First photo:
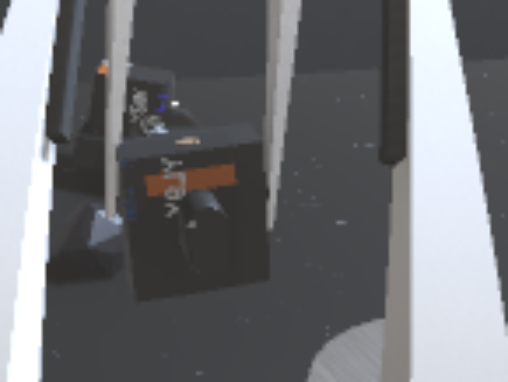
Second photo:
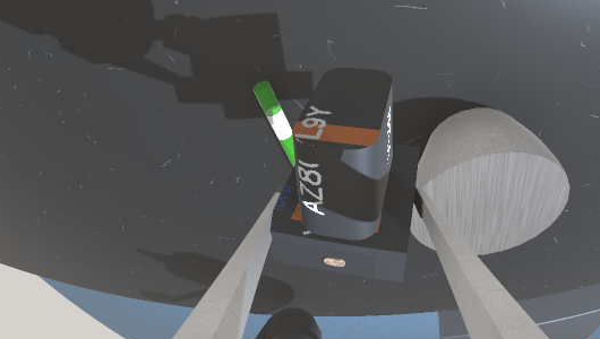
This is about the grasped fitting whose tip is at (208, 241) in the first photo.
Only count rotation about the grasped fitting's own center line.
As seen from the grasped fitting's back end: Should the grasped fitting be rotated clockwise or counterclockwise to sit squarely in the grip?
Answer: counterclockwise
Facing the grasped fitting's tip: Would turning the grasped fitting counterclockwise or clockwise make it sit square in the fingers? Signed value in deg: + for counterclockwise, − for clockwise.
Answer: -14
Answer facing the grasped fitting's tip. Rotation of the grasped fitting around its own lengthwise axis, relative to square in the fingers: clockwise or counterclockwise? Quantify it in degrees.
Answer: counterclockwise, 14°
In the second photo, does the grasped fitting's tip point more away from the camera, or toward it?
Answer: away
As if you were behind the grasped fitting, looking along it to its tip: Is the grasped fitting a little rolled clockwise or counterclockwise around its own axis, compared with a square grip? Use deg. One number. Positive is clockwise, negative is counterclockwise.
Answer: 14
